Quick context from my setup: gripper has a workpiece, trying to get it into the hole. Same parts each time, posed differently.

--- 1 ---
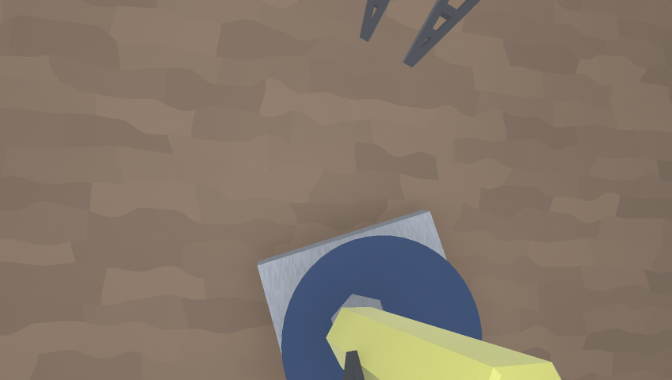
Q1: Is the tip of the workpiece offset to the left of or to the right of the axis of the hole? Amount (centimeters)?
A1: 0.47 cm left
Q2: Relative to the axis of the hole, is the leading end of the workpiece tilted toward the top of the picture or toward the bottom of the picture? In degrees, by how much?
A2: 3° down
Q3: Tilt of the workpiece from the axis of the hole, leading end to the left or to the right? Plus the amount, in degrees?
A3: 10° left
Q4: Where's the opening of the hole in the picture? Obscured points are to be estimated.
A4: (361, 324)
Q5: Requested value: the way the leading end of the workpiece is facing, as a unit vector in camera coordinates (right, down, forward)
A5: [-0.29, 0.21, 0.93]

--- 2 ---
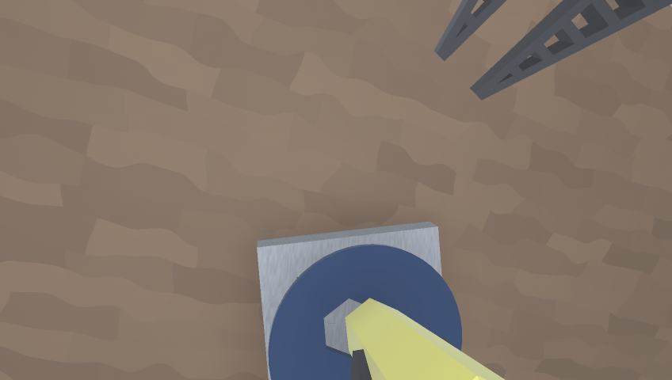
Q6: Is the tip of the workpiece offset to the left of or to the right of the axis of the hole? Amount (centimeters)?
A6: 0.80 cm right
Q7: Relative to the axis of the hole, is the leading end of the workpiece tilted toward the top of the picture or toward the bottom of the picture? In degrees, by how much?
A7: 10° down
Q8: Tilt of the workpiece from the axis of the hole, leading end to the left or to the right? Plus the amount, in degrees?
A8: 5° right
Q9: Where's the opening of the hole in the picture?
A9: (351, 329)
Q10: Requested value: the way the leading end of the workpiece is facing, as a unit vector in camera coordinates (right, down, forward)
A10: [-0.11, 0.16, 0.98]

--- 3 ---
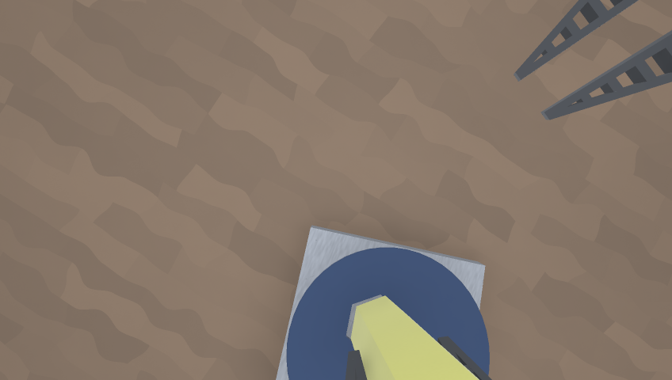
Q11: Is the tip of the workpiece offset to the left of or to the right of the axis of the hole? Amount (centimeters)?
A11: 0.05 cm right
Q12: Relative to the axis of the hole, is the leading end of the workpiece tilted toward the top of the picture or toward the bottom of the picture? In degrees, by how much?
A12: 2° up
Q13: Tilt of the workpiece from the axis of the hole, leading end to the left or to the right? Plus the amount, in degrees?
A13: 0°
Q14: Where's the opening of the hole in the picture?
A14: (375, 325)
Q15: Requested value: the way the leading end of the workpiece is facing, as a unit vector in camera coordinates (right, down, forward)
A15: [-0.05, 0.13, 0.99]

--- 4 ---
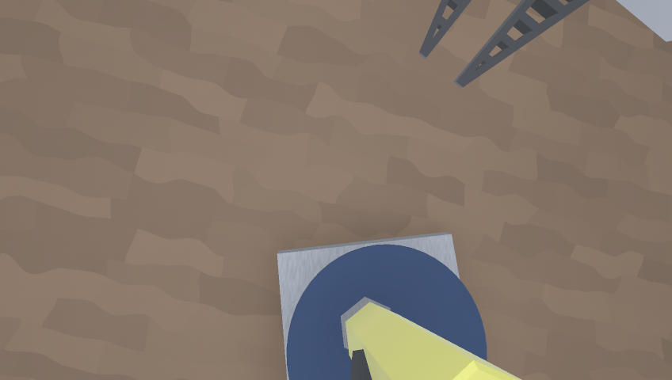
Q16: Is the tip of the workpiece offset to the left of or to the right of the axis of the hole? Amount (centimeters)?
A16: 0.01 cm right
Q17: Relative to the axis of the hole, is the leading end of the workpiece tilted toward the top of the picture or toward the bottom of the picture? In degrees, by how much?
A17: 0°
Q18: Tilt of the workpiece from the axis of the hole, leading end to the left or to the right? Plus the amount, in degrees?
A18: 0°
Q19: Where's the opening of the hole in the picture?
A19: (368, 328)
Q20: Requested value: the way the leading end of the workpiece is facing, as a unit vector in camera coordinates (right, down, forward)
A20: [-0.11, 0.21, 0.97]

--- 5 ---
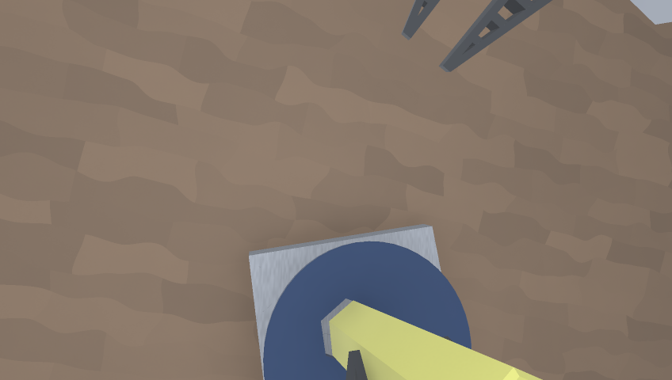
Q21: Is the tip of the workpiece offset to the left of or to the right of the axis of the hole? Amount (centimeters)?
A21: 0.20 cm right
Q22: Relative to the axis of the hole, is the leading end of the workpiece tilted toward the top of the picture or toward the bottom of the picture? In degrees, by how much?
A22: 1° down
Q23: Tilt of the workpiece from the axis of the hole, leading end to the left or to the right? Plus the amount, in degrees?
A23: 5° left
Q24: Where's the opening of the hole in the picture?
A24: (351, 332)
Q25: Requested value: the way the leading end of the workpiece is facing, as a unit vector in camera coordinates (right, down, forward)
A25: [-0.28, 0.17, 0.94]

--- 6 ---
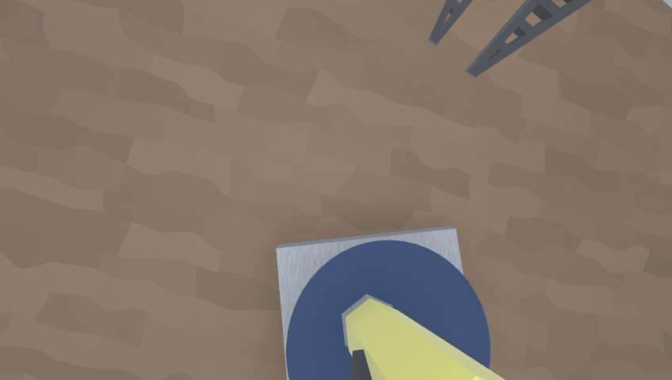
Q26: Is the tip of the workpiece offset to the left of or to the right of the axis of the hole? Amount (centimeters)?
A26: 0.00 cm
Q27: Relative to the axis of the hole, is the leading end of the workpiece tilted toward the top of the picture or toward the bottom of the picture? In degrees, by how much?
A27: 0°
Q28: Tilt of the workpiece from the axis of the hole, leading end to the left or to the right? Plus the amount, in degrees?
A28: 0°
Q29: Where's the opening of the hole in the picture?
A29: (370, 326)
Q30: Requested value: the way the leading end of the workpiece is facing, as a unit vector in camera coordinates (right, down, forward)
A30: [-0.11, 0.16, 0.98]

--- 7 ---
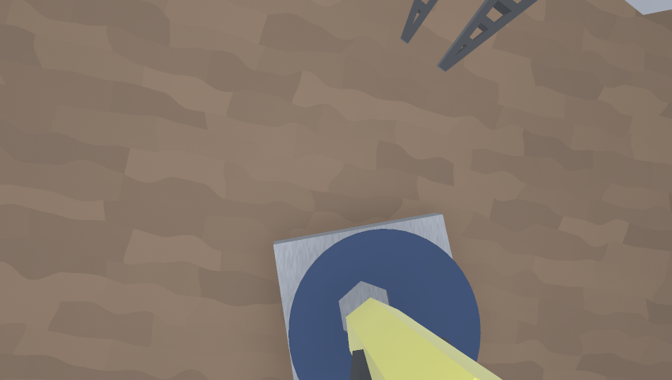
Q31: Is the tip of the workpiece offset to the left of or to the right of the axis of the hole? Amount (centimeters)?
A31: 0.02 cm right
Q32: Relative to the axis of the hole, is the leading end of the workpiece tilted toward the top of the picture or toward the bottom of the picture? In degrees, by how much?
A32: 0°
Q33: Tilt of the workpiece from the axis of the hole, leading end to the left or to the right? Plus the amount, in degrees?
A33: 0°
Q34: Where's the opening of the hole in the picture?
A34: (366, 311)
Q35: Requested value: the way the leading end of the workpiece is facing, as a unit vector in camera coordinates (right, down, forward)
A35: [-0.11, 0.16, 0.98]

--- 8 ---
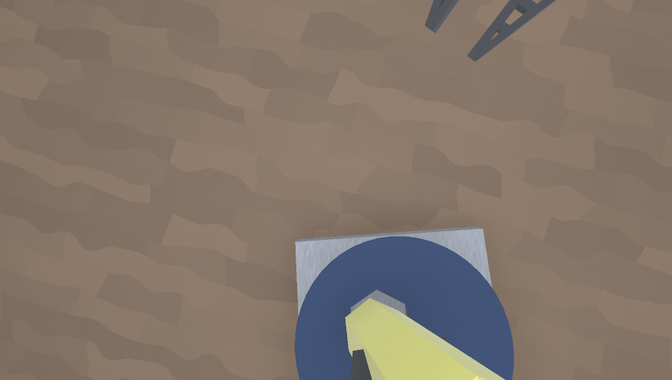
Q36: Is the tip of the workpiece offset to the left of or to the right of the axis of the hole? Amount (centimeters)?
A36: 0.34 cm left
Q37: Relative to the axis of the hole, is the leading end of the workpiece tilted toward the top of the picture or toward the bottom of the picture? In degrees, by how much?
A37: 2° up
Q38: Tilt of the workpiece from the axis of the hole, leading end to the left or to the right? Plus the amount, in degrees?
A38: 11° left
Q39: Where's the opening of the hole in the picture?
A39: (379, 323)
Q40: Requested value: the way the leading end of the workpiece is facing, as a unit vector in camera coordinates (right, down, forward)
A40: [-0.11, 0.16, 0.98]
